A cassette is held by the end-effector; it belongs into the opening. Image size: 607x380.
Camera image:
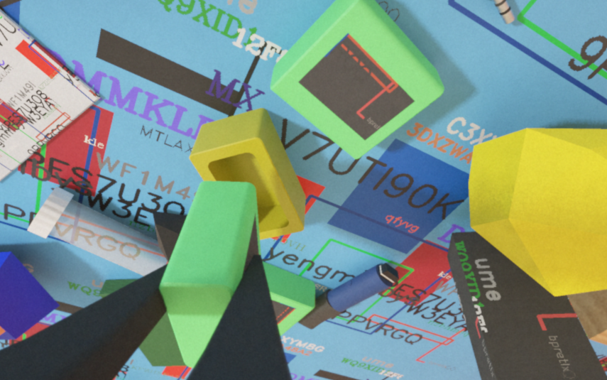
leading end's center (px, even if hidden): [233, 226]
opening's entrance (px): [250, 196]
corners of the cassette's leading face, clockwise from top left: [200, 180], [253, 182], [260, 264], [216, 262]
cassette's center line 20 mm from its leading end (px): [222, 268]
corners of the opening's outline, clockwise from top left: [204, 163], [252, 150], [291, 225], [249, 234]
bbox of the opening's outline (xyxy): [204, 150, 291, 234]
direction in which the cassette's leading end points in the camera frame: [0.03, -0.64, 0.77]
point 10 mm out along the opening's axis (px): [247, 213]
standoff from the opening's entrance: 22.6 mm
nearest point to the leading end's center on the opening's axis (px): [243, 237]
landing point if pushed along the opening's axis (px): [242, 185]
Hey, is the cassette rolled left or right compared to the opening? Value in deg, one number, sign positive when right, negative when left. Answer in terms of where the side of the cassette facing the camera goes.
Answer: 19.1
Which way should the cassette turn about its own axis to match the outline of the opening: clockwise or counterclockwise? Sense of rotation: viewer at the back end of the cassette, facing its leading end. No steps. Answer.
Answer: counterclockwise
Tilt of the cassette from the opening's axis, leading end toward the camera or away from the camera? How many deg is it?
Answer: 2.9° away
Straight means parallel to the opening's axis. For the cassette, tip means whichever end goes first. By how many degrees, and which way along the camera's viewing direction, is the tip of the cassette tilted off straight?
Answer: 2.9° away from the camera
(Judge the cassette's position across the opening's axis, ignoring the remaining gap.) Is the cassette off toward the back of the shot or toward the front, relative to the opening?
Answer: Toward the front
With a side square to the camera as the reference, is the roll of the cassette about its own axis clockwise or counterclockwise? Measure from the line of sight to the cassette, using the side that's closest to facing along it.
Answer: counterclockwise
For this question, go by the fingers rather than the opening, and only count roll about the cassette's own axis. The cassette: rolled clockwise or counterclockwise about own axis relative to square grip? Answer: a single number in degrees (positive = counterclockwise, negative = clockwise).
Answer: 0.0
